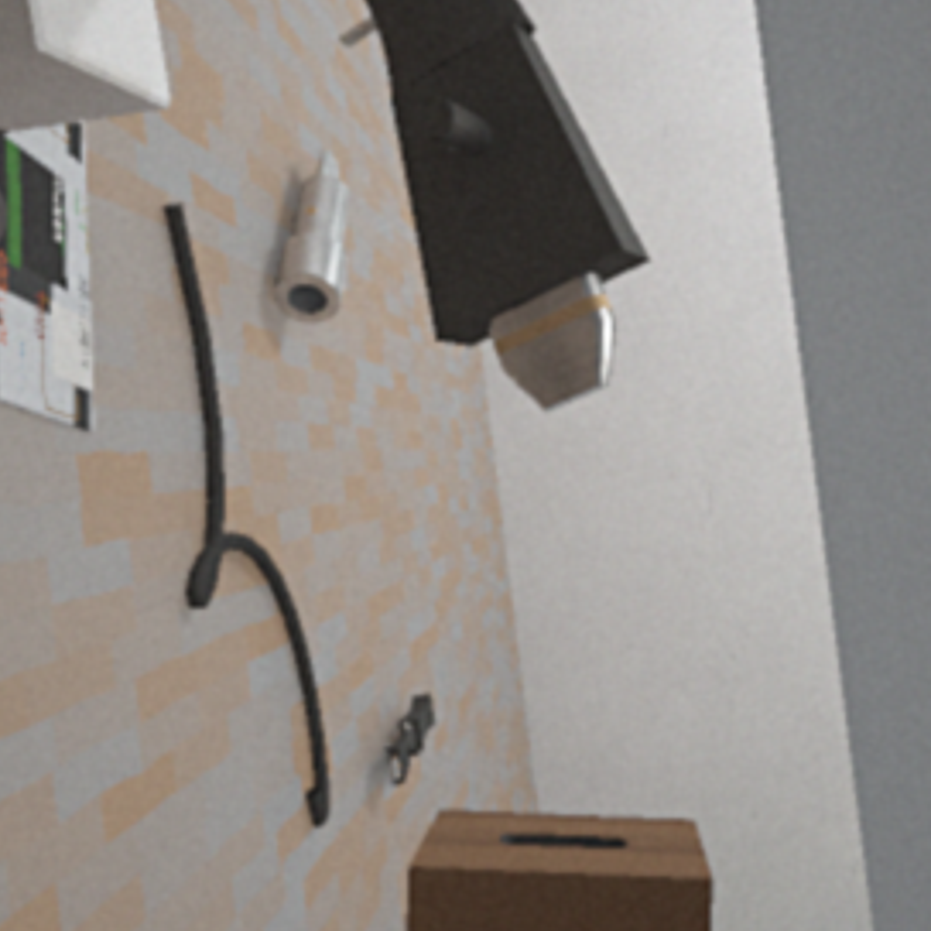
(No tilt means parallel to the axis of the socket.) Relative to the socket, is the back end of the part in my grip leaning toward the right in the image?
No

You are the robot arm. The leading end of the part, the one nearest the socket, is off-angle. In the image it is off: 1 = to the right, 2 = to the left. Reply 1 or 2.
1

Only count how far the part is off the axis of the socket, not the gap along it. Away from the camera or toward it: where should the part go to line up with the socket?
Away from it

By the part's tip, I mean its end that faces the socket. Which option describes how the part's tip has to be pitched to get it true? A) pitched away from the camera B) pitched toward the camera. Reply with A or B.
A
